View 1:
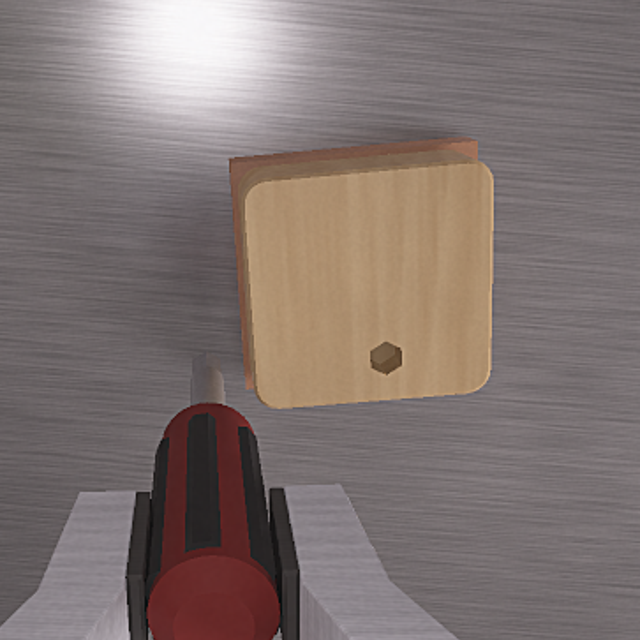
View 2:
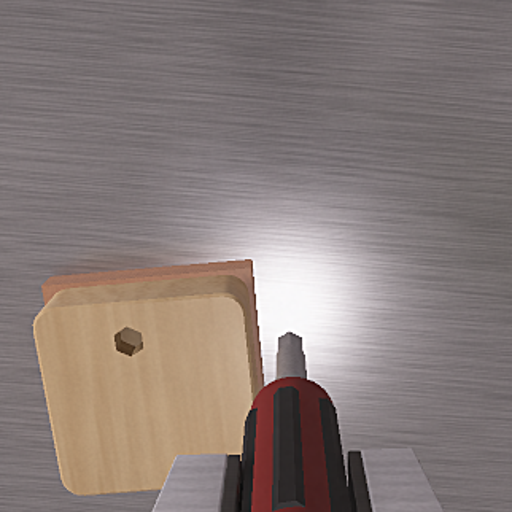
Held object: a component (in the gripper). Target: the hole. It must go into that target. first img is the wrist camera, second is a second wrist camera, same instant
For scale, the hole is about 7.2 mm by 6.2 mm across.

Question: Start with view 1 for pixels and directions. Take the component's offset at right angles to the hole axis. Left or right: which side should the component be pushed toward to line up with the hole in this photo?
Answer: right
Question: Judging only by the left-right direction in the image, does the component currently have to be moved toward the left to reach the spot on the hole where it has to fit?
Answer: No
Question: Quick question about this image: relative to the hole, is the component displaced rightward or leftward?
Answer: It's displaced leftward.
